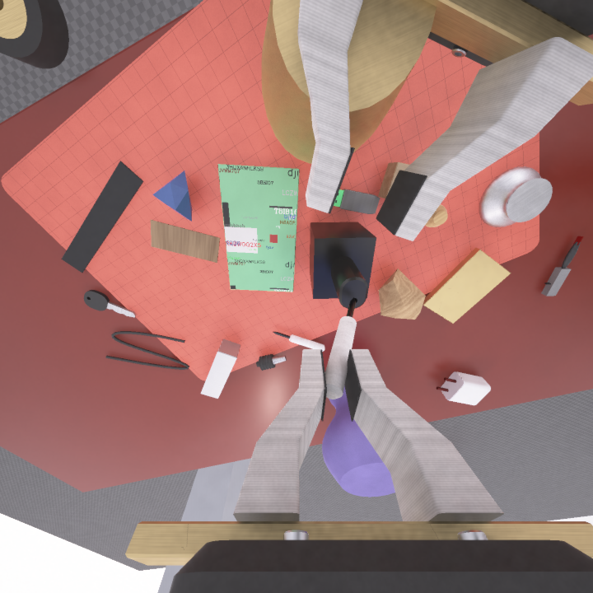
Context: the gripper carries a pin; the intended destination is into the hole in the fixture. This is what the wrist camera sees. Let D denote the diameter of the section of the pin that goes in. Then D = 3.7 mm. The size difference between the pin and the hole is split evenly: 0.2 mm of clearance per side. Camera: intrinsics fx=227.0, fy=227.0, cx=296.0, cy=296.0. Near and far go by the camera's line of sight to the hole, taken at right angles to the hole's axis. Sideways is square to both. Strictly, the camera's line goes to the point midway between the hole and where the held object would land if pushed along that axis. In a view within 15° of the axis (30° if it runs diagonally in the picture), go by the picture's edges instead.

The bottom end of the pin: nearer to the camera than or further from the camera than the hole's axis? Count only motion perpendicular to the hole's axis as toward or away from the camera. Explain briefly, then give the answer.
Leading end at (353, 297), hole at (354, 300)
Gap along the axis ≈ 0.7 mm
Pushed straight in, it lands at (353, 297)
Its miss has a component of 3.7 px nearer to the camera
Scale that way ≈ 1.3 px/mm
Offset = 3.7 / 1.3 = 2.8 mm
Answer: nearer
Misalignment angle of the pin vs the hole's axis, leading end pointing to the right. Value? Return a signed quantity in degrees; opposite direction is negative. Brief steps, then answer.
Leading end at (353, 297)
50 mm back along its center line: (340, 356)
If it were straight, that would be at (378, 351)
The difference has a component of 37.2 px to the left
At about 2.16 px/mm, that's 37.2 / 2.16 = 17.2 mm
Its tail end leans asin(17.2 / 50) = 20° that way, so its leading end points to the right
Answer: 20
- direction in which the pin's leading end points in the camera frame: [0.33, -0.56, 0.76]
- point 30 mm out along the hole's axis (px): (366, 328)
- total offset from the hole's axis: 2.9 mm
